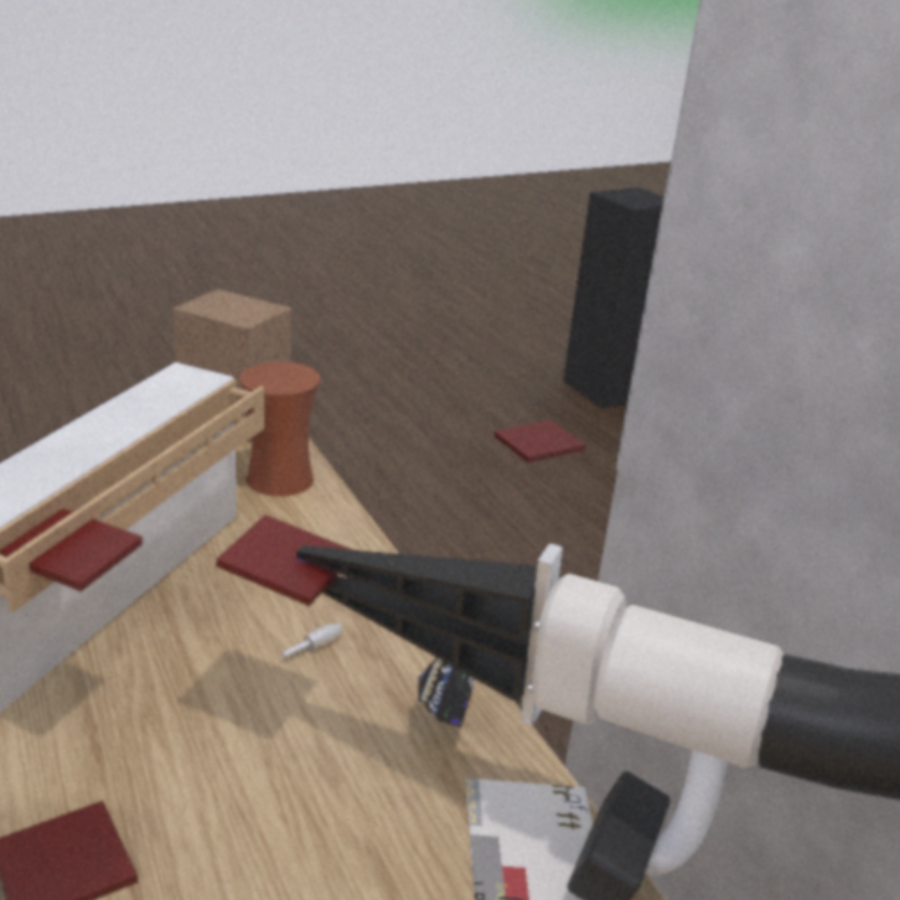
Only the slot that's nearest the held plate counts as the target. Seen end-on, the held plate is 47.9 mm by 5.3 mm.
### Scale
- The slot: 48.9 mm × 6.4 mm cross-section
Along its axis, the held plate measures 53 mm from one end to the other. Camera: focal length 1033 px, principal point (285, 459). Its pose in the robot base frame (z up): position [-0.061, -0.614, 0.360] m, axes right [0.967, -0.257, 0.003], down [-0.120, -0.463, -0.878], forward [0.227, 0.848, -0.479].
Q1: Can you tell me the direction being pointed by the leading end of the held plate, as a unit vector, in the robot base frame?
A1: [-0.71, 0.69, 0.10]
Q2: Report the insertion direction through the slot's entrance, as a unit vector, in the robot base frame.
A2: [-0.70, 0.71, 0.00]
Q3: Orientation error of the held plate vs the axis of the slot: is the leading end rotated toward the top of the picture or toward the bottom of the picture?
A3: Up
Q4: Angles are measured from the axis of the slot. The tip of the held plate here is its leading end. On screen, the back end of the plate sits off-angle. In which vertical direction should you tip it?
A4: Up
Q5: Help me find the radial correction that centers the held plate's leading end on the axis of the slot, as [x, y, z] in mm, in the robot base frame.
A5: [-0.2, -0.2, 2.3]
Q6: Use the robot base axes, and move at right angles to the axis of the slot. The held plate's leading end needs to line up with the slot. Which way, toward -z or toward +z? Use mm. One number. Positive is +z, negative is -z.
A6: 2
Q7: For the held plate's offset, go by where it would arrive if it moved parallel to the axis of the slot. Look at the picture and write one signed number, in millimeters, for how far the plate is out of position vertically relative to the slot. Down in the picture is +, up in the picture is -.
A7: +2 mm
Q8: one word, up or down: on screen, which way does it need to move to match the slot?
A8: up
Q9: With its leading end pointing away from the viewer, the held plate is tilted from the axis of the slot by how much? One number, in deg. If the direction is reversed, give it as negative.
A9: -5
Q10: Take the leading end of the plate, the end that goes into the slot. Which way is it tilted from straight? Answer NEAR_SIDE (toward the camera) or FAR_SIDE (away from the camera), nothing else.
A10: NEAR_SIDE
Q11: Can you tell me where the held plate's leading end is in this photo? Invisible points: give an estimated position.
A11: (240, 539)
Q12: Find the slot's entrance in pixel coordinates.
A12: (128, 498)
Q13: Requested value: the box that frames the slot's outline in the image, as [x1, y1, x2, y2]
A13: [98, 474, 156, 524]
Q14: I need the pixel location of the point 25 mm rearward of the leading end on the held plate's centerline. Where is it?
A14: (283, 557)
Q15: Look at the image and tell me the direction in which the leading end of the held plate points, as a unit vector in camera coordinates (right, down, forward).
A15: [-0.87, -0.32, 0.38]
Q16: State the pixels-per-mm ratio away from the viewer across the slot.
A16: 1.0
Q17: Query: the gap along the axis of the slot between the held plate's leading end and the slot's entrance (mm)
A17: 72
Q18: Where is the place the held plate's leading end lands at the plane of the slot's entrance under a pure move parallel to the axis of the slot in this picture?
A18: (129, 502)
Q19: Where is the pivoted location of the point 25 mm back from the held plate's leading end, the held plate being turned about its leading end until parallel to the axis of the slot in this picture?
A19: (282, 553)
